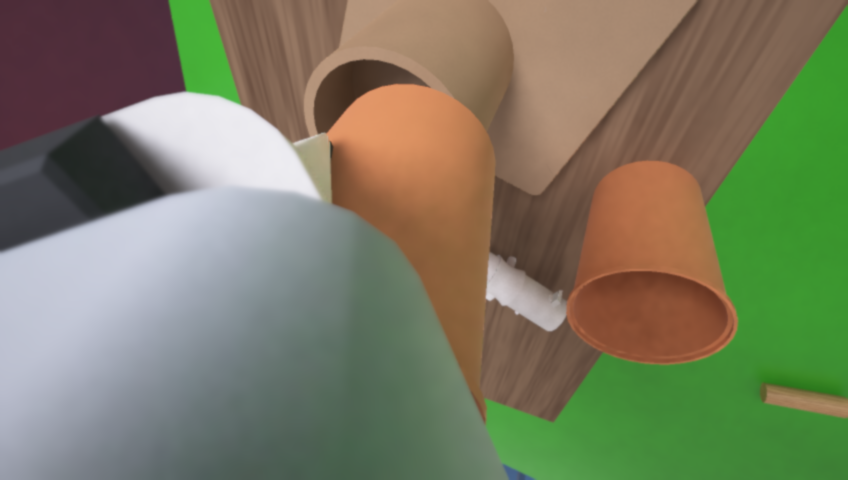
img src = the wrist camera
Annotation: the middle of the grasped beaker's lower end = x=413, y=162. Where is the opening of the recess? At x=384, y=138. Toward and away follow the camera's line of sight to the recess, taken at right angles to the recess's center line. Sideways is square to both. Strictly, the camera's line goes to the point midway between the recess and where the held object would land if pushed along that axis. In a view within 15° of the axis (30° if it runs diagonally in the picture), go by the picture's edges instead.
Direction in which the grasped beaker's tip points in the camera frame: [0.20, -0.69, 0.70]
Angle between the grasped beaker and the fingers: 18°
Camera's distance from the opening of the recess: 14.5 cm
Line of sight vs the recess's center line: 41°
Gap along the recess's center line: 14.0 mm
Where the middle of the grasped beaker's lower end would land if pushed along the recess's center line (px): x=429, y=138
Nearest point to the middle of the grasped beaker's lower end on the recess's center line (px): x=366, y=162
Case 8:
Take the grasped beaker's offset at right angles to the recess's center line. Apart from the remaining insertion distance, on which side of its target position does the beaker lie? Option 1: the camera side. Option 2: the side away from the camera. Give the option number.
1
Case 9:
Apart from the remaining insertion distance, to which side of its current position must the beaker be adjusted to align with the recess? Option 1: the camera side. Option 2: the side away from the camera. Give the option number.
2
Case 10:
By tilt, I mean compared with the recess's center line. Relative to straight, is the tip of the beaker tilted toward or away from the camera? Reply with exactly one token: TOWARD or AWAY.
AWAY
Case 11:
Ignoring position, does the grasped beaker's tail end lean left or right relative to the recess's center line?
Right
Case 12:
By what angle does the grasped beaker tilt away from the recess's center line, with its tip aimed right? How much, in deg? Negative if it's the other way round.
-6
